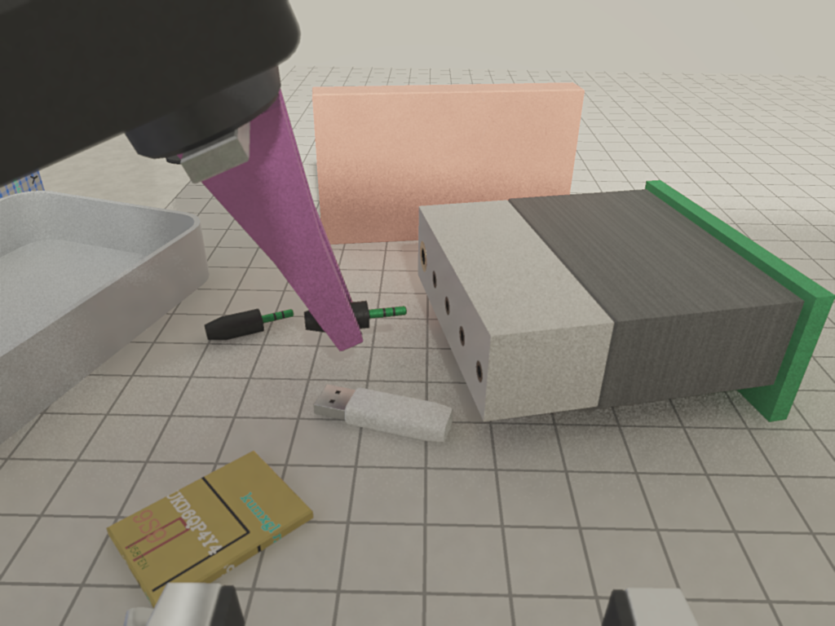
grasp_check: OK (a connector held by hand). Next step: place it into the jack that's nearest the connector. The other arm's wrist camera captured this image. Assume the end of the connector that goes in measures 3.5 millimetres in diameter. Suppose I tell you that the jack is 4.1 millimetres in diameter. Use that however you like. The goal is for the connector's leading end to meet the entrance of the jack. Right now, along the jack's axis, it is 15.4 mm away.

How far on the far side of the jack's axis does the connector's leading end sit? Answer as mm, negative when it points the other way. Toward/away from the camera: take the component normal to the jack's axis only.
0.1

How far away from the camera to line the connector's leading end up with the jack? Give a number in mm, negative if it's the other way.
-0.1

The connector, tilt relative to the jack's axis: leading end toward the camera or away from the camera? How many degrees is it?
Toward, 0.2 degrees

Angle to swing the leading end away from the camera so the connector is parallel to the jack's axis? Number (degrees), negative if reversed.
0.2
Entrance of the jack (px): (447, 305)
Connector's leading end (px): (406, 310)
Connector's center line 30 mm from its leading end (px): (323, 319)
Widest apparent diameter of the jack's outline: 11 px
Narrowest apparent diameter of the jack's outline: 3 px
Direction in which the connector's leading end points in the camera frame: [0.98, -0.10, 0.18]
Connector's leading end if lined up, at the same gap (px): (406, 309)
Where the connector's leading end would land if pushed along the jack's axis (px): (447, 306)
